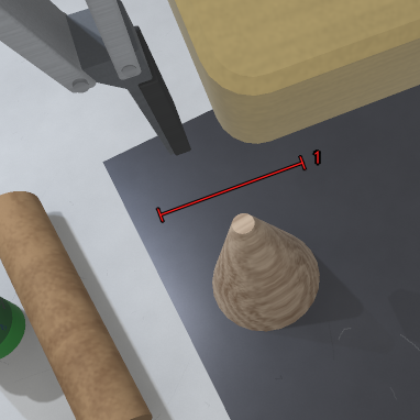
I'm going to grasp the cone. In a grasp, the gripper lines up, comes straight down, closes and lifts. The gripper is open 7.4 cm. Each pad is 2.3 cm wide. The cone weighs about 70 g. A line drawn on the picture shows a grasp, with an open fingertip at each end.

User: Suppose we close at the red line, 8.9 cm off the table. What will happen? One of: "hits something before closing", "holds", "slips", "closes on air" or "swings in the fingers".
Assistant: closes on air
